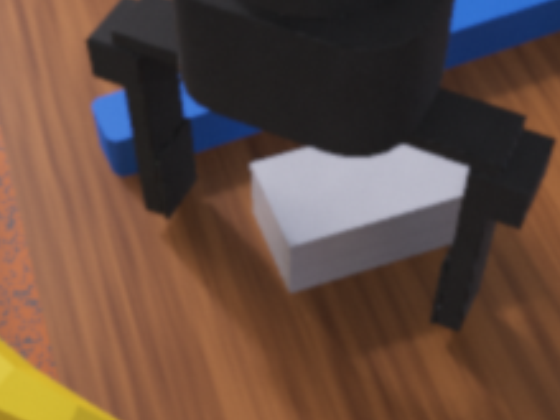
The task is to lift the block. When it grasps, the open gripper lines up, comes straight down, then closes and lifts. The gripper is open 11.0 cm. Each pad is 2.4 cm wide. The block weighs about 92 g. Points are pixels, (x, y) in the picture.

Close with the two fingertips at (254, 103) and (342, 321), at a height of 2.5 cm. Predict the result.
It's held firmly, and lifts cleanly.
